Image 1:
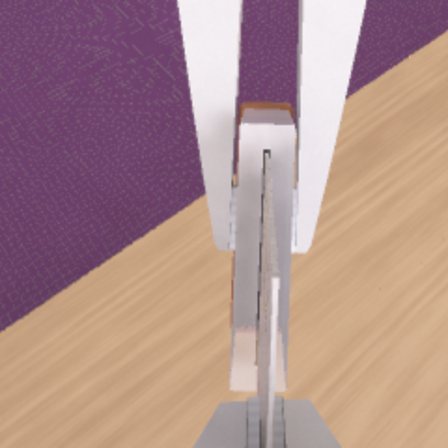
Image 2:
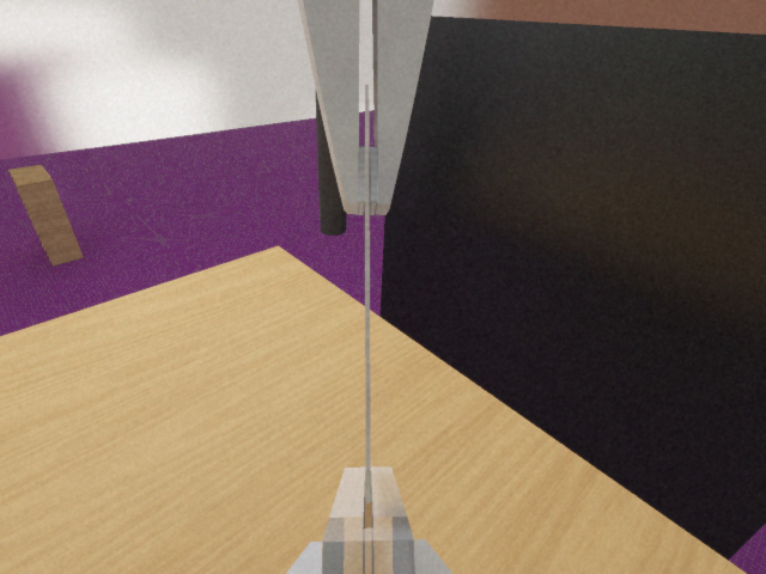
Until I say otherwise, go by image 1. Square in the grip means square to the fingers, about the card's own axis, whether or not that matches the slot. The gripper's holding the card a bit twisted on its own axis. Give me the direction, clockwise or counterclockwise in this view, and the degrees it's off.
Clockwise, 3°
